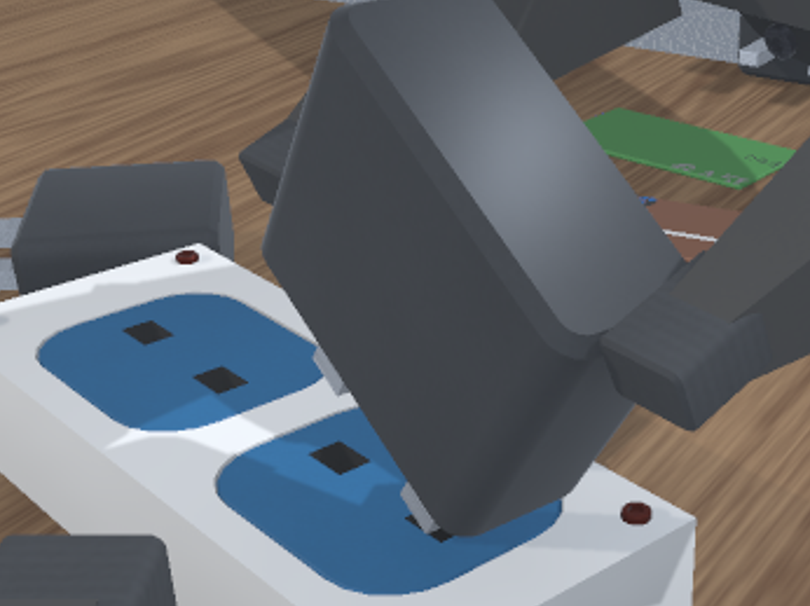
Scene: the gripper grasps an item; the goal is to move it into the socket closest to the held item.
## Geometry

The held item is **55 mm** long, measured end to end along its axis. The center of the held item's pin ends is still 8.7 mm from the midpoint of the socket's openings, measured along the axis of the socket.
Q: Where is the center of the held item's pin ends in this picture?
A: [380, 441]
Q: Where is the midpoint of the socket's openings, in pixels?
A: [387, 488]
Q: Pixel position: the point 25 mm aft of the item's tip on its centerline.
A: [436, 328]
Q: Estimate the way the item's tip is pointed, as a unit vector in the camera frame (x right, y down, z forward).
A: [-0.38, 0.49, 0.79]
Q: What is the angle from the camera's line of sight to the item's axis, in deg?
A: 35
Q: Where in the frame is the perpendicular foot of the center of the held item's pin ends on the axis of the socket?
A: [382, 432]
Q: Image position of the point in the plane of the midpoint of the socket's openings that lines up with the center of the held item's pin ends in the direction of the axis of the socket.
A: [385, 498]
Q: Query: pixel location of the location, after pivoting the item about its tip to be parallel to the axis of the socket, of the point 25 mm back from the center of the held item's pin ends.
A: [364, 260]
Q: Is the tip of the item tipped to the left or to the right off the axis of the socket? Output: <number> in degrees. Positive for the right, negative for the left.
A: -17
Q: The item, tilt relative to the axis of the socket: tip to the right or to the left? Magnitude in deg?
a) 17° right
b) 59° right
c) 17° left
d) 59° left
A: c
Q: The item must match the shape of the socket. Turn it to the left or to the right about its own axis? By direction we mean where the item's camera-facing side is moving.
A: right
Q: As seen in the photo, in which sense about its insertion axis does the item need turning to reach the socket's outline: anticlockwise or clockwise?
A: anticlockwise
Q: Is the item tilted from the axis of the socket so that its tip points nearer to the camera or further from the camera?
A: further
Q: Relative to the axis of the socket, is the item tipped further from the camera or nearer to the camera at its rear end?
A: nearer
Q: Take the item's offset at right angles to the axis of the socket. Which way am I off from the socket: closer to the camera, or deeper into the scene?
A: Closer to the camera.
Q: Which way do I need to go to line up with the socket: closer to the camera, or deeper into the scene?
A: Deeper into the scene.
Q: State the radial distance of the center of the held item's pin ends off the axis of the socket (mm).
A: 2.5
